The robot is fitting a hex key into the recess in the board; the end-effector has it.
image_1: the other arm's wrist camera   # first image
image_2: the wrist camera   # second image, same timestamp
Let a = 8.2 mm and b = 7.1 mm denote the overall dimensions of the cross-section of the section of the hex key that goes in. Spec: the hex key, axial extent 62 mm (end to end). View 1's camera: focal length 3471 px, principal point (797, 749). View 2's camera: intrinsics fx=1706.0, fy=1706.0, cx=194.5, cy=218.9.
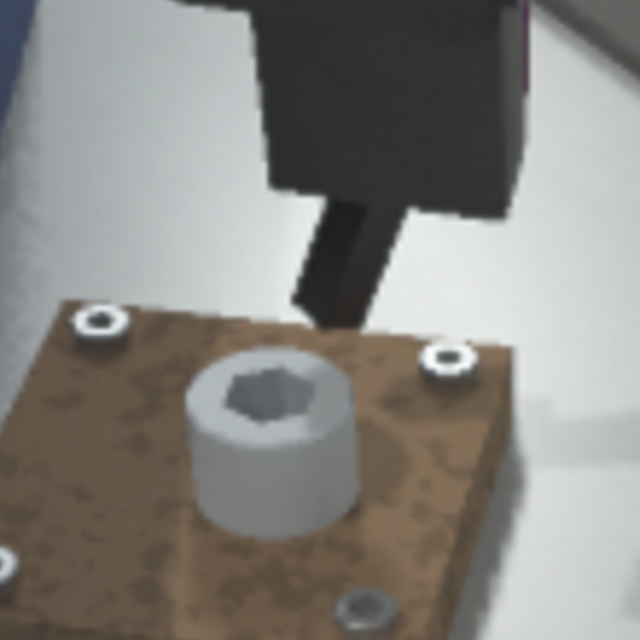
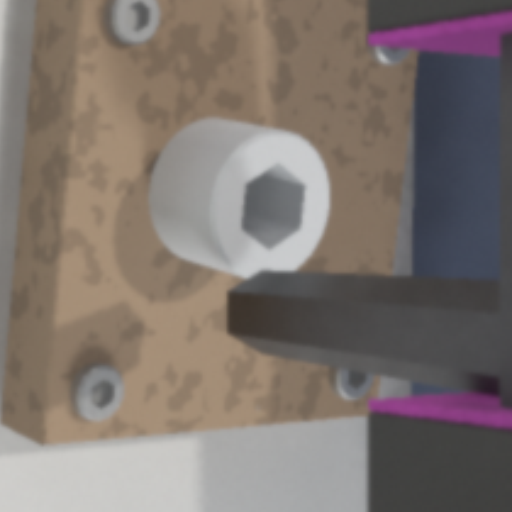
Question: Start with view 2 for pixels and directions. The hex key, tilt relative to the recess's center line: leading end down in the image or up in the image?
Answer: down
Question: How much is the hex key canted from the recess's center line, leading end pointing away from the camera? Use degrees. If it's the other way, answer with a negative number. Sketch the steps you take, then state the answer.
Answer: If it were straight, the hex key would be seen about 41° from end-on
It's seen about 20° from end-on
Its back end leans 41 - 20 = 21° toward the camera, so its leading end points away from the camera
=> +21
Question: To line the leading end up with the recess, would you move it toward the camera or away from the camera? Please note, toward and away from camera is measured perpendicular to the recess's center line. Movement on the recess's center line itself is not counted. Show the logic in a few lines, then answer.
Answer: View 2: leading end at (259, 311), recess at (273, 206)
View 1: leading end at (330, 302), recess at (269, 395)
Let g be the gap along the axis, d the offset away from view 2's camera, and s the offset downward in view 2
s ≈ 10.3 mm
In view 2 it looks 1.2 mm out along the axis: 0.64 g + 0.77 d - 0.04 s = 1.2
In view 1 it looks 6.2 mm across the axis (right is positive): -0.87 d + 0.49 s = 6.2
Solving: g = 4.1 mm, d = -1.3 mm
=> away
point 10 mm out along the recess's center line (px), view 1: (262, 305)
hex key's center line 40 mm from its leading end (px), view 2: (441, 332)
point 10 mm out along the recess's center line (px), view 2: (339, 223)
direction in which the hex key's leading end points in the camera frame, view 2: [-0.30, 0.01, 0.95]
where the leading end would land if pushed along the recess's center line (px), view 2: (234, 303)
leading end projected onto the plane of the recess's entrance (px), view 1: (332, 337)
